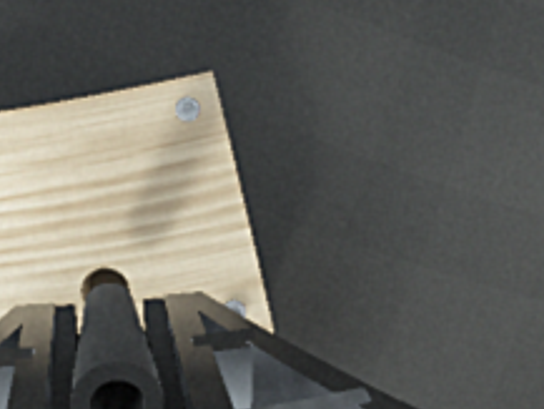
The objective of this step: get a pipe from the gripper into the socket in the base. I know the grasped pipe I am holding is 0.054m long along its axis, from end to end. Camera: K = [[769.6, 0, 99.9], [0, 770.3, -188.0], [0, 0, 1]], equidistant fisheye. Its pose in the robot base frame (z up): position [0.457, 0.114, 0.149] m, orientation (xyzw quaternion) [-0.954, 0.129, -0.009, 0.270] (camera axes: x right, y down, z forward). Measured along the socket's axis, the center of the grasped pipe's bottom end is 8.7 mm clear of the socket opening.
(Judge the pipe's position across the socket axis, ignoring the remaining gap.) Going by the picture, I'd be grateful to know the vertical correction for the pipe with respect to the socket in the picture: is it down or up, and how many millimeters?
Up, 1.9 mm

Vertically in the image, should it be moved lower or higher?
Higher

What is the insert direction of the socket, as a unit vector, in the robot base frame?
[0.00, 0.00, -1.00]

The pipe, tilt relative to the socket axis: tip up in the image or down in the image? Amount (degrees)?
3° up

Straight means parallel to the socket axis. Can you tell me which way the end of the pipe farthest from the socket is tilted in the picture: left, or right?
Right

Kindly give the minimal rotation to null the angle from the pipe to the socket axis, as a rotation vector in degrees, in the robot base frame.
[-4, -2, 0]

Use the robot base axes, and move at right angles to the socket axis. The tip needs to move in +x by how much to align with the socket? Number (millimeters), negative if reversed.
-0.5

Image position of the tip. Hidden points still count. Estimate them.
[109, 306]

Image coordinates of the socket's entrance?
[105, 290]

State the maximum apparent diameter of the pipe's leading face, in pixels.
51

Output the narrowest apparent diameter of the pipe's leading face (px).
47

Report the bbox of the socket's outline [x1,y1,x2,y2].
[80, 267, 129, 313]

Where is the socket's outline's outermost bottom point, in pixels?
[105, 313]

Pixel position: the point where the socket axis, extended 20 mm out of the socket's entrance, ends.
[98, 301]

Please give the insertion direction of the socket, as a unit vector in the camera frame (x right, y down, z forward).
[0.05, 0.52, 0.85]

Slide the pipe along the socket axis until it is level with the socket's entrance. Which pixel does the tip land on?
[111, 301]

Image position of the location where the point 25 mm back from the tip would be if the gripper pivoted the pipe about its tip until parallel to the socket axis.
[100, 326]
